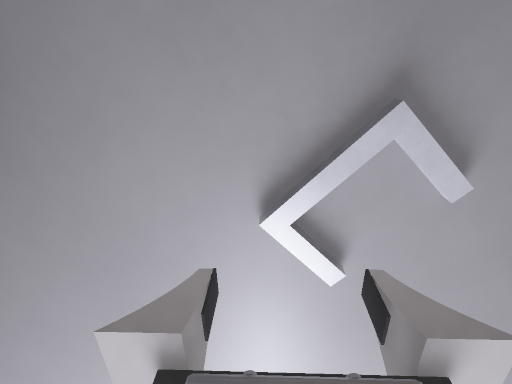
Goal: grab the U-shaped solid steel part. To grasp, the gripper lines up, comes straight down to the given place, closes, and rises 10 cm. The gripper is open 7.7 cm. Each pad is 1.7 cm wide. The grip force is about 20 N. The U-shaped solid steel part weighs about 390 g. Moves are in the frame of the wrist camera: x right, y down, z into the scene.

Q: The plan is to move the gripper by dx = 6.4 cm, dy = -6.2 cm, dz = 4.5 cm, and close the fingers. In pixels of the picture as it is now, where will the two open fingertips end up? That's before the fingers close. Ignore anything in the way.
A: (318, 172) and (431, 171)

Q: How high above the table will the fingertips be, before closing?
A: 0.6 cm

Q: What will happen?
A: A finger hits the U-shaped solid steel part on the way in.
